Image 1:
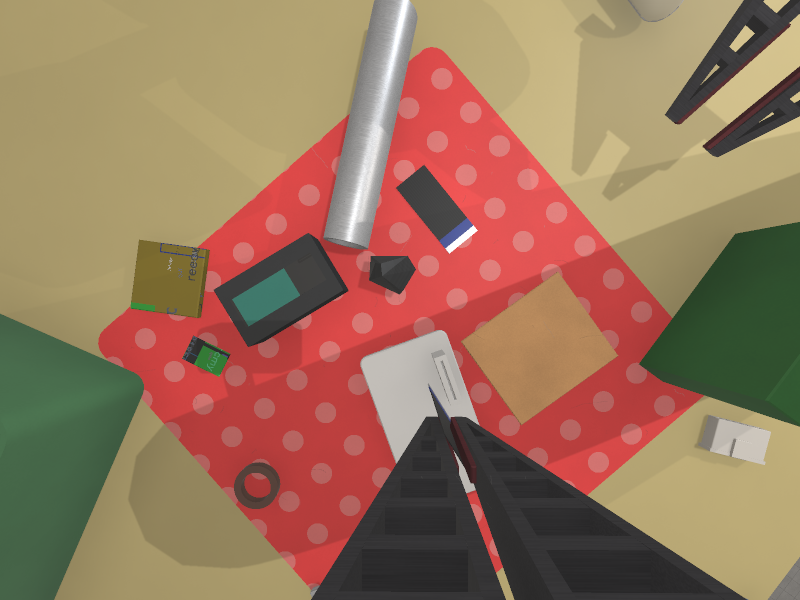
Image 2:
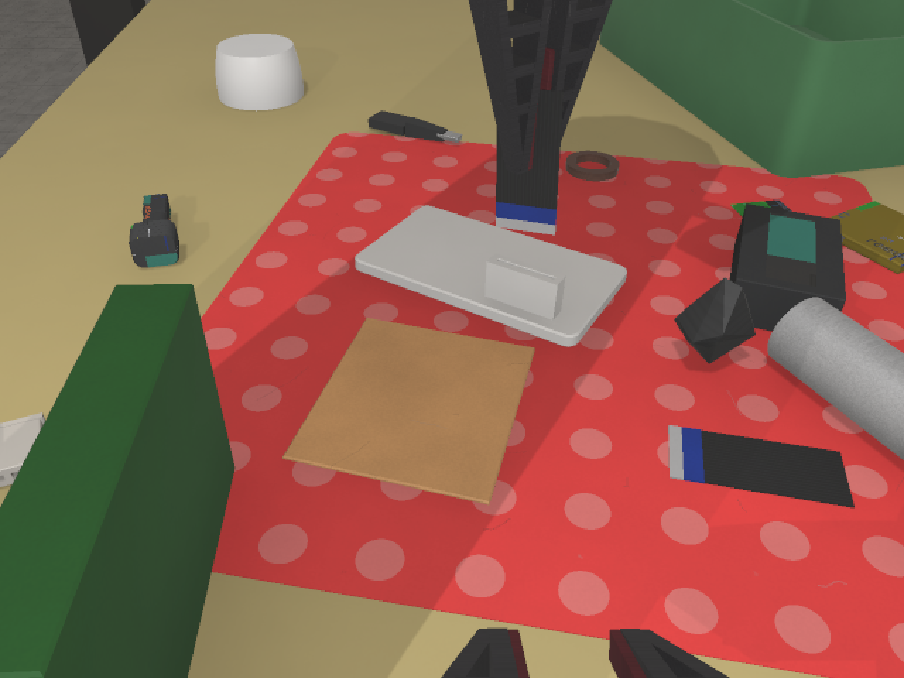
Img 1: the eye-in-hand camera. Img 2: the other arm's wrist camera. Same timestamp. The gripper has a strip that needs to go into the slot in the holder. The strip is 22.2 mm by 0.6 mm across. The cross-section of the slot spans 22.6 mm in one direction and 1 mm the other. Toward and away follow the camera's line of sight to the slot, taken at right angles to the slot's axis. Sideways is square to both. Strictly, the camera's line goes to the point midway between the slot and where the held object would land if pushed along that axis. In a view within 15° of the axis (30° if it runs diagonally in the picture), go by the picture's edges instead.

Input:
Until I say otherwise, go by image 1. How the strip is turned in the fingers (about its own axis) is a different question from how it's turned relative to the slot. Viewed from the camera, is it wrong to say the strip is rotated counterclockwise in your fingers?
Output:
No
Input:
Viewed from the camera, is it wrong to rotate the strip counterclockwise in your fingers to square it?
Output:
Yes
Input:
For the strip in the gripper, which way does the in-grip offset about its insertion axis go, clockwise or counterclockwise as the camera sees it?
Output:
counterclockwise
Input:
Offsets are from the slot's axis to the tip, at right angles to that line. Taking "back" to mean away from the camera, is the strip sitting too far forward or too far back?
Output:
too far back
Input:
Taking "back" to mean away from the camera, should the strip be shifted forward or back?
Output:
forward
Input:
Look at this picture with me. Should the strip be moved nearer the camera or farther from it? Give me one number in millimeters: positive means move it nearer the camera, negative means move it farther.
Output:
+5 mm
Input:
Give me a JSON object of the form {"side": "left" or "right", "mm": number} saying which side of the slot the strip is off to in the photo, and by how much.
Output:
{"side": "left", "mm": 9}
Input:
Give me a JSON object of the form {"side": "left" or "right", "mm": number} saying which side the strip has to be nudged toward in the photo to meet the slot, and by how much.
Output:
{"side": "right", "mm": 9}
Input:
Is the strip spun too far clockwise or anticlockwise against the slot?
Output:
anticlockwise
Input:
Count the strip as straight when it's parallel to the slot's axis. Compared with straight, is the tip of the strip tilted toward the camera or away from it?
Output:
The tip is tilted 3.2° toward the camera.
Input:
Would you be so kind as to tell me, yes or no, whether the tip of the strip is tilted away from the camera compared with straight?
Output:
No
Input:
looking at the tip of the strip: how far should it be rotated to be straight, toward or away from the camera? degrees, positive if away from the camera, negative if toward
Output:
+3.2°
